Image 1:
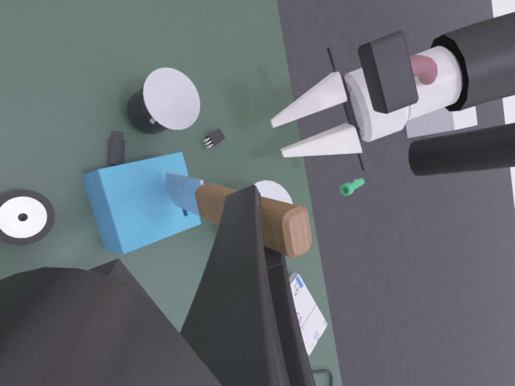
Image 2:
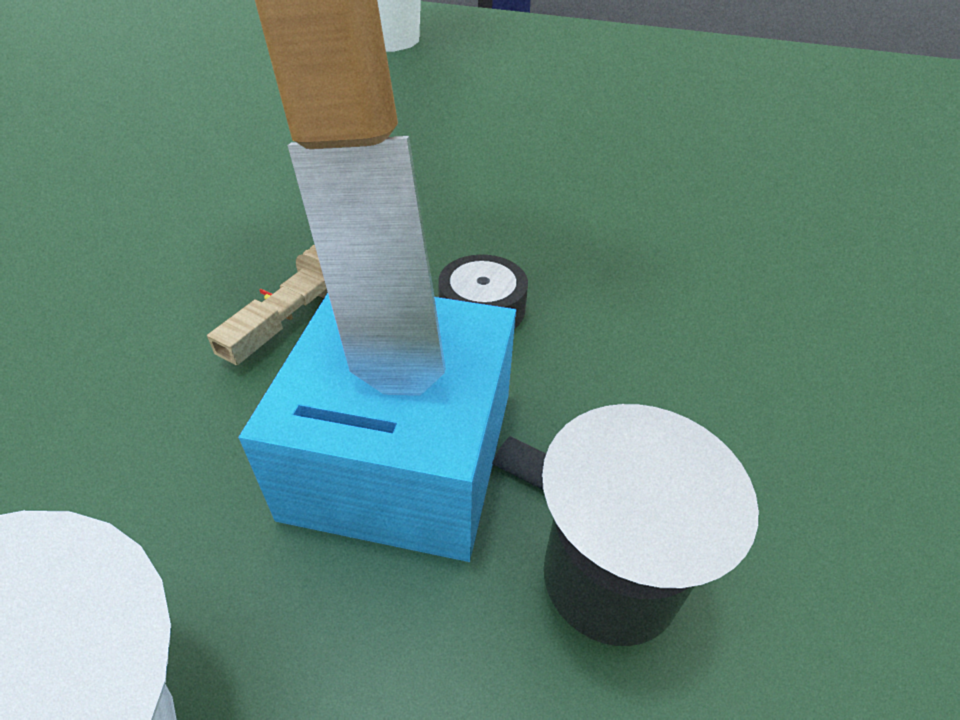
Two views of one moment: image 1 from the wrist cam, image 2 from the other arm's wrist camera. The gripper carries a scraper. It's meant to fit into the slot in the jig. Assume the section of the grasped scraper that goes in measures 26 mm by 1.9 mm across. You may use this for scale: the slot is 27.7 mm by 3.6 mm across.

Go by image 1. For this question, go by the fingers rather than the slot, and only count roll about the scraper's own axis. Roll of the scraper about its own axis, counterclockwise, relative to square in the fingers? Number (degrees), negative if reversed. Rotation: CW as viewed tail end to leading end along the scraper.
-18

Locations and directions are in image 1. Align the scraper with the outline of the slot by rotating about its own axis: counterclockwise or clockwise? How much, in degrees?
3° clockwise

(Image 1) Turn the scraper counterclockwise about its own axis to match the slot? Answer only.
no

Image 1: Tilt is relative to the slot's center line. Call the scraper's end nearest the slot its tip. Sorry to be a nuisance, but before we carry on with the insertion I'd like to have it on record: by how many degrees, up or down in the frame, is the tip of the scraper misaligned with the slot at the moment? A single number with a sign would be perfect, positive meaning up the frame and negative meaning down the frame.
+10°

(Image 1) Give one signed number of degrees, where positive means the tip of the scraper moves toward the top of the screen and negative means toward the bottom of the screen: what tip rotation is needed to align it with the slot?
-10

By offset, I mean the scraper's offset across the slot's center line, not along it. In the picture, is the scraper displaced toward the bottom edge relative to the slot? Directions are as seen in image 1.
No

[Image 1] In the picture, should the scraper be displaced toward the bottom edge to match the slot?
Yes

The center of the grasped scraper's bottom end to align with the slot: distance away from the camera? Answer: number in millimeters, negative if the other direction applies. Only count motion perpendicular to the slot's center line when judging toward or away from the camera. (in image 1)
12.3

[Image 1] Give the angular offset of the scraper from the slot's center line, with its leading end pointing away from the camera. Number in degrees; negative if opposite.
7

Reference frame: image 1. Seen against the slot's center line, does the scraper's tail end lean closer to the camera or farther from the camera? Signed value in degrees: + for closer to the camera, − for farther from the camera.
7
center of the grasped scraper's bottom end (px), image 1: (167,187)
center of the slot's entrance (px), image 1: (181,199)
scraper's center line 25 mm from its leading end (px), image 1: (179,191)
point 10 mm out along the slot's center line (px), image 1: (188,199)
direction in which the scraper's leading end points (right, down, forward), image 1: [-0.57, -0.14, 0.81]
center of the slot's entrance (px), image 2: (344,418)
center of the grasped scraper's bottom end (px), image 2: (402,393)
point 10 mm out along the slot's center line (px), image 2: (339,393)
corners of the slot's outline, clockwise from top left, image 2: (298,404), (397,422), (392,432), (292,414)
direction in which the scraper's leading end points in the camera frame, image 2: [0.09, 0.81, 0.57]
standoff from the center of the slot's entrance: 1.7 mm
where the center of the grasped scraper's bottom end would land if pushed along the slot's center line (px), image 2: (402,398)
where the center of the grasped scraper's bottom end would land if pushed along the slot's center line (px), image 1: (166,187)
